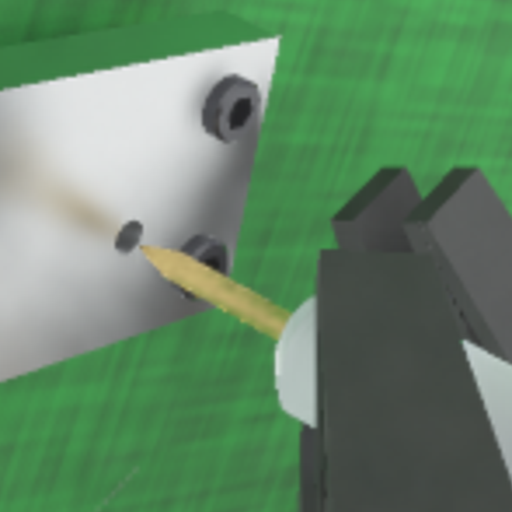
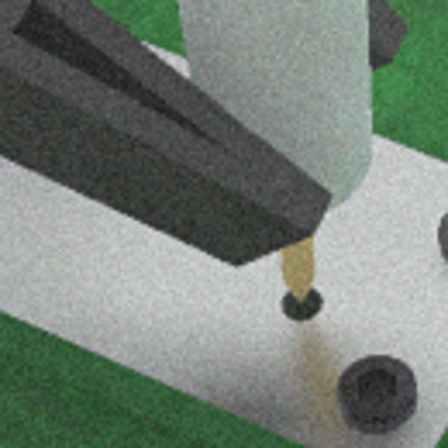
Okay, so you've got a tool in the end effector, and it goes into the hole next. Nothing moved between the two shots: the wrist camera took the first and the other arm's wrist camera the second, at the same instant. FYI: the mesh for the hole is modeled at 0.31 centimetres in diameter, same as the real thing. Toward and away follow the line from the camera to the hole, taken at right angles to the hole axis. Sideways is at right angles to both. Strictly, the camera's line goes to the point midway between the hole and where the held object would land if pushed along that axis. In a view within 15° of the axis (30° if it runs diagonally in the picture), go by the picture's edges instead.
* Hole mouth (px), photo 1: [128, 237]
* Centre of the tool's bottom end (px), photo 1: [140, 246]
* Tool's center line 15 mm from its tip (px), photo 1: [279, 324]
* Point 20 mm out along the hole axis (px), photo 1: [306, 344]
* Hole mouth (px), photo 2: [302, 303]
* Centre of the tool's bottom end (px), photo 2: [301, 300]
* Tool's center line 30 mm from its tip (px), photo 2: [278, 55]
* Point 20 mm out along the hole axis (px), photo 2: [271, 141]
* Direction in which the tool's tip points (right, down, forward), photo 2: [-0.08, 0.61, 0.79]
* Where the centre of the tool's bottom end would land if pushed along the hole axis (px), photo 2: [303, 308]
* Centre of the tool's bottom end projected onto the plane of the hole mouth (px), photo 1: [130, 240]
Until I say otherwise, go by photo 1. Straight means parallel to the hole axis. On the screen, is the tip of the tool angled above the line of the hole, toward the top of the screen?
No
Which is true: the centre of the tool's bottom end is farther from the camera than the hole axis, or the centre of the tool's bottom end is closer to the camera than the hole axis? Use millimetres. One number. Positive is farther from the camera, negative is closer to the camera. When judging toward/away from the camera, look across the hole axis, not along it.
0
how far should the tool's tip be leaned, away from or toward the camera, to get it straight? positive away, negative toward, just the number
+3°
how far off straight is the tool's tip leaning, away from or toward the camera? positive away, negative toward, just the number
-3°
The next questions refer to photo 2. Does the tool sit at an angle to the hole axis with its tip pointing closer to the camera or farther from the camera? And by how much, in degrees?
Farther, 3°
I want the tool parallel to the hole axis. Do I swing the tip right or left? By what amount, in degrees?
Right, 3°
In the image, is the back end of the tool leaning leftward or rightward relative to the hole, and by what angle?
Rightward, 3°
